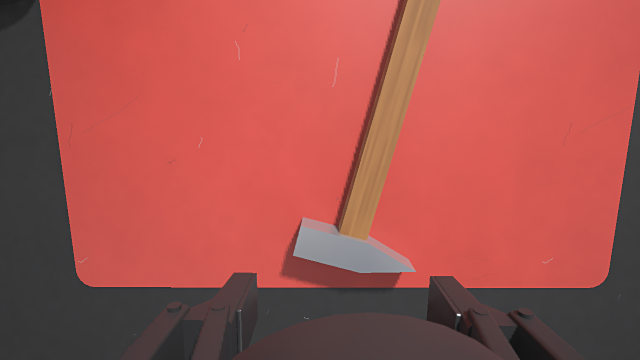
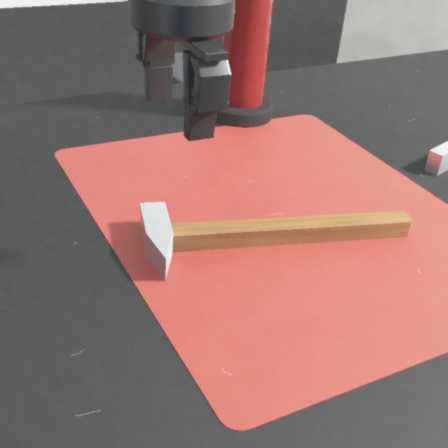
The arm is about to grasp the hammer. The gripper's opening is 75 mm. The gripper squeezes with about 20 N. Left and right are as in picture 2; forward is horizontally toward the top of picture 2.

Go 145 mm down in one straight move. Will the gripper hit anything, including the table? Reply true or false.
true
